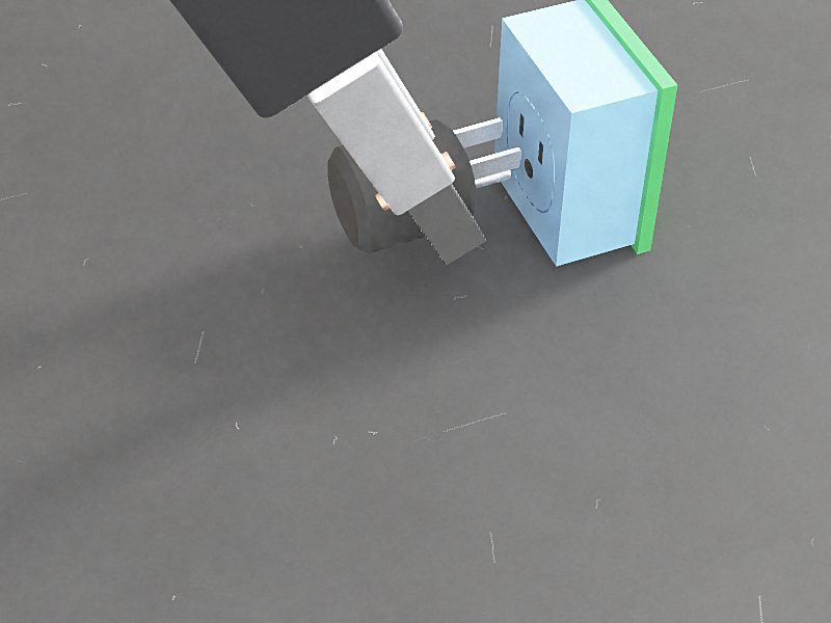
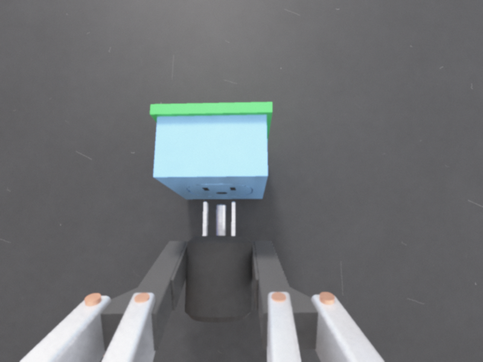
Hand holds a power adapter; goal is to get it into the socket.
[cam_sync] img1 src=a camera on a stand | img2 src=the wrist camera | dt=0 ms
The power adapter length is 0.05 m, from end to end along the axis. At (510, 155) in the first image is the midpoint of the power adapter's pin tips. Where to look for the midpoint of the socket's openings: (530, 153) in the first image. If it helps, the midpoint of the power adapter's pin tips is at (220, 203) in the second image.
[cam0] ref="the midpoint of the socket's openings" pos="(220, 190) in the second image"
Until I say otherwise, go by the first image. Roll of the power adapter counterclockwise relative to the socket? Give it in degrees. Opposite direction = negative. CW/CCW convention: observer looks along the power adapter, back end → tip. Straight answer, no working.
-2.7
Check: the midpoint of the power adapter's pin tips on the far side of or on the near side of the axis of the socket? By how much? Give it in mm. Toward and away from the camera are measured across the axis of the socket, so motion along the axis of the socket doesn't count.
near side, 1.0 mm
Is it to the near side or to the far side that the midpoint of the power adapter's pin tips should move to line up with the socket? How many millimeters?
far side, 1.0 mm
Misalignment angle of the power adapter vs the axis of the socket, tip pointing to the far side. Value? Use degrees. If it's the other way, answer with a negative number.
-1.3
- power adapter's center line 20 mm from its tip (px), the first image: (444, 174)
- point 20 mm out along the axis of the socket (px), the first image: (464, 170)
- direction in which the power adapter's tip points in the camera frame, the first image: [0.93, -0.29, 0.23]
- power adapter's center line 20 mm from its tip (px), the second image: (219, 246)
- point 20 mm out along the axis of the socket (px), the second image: (220, 232)
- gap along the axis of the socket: 6.3 mm
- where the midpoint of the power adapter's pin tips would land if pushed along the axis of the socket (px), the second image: (220, 190)
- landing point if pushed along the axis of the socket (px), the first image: (530, 149)
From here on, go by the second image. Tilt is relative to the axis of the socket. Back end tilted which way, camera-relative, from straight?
Away from the camera.
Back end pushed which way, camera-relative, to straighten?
Toward the camera.
